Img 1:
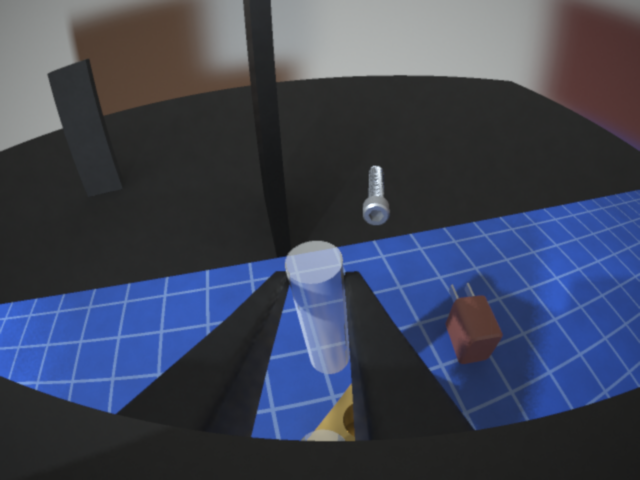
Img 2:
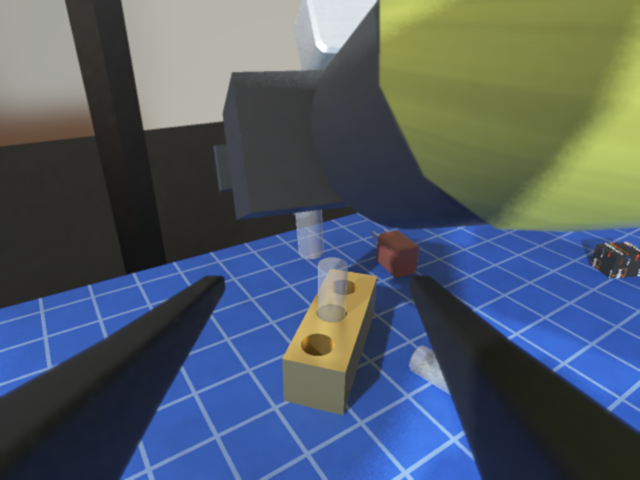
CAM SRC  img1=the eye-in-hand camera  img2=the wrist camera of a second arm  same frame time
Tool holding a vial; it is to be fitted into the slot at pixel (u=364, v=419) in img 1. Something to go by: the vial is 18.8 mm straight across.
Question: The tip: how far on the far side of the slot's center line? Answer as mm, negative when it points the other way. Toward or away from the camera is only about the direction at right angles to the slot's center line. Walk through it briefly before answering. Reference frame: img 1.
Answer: Img 1: tip at (330, 357), slot at (364, 419)
Img 2: tip at (311, 253), slot at (343, 287)
Let g be the gap along the axis, d the offset away from img 1's camera, and s the offset to the right in img 1
s ≈ -19.2 mm
In img 1 it looks 25.5 mm out along the axis: 0.35 g + 0.92 d + 0.15 s = 25.5
In img 2 it looks 24.5 mm out along the axis: 0.84 g + 0.53 d + 0.15 s = 24.5
Solving: g = 17.3 mm, d = 24.3 mm
So: 24.3
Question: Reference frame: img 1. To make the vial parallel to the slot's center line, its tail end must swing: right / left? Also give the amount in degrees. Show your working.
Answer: Tip at (330, 357)
50 mm back along its center line: (319, 295)
If it were straight, that would be at (329, 287)
The difference has a component of 9.2 px left
At about 2.74 px/mm, that's 9.2 / 2.74 = 3.4 mm
Its tail end leans asin(3.4 / 50) = 4° that way, so its tip points right
So: 4 deg right
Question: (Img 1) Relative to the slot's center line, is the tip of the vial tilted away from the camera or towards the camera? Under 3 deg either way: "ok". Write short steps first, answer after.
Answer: If it were straight, the vial would be seen about 31° from end-on
It's seen about 27° from end-on
Its tail end leans 31 - 27 = 4° towards the camera, so its tip points away from the camera
So: away
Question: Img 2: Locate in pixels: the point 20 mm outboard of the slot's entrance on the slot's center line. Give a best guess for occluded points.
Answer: (344, 263)
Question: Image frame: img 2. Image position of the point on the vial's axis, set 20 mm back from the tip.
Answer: (310, 230)
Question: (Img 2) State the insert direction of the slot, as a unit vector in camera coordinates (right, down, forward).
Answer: [-0.01, 0.89, 0.45]
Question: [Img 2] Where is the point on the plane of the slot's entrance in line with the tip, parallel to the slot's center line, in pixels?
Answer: (311, 272)
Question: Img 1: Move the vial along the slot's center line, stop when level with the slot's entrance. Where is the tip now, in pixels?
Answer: (330, 374)
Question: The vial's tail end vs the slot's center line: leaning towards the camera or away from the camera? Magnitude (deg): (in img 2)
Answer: 5 deg towards
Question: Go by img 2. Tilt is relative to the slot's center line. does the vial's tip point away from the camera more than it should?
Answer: yes
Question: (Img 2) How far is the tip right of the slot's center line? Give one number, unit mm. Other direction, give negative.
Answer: -24.3
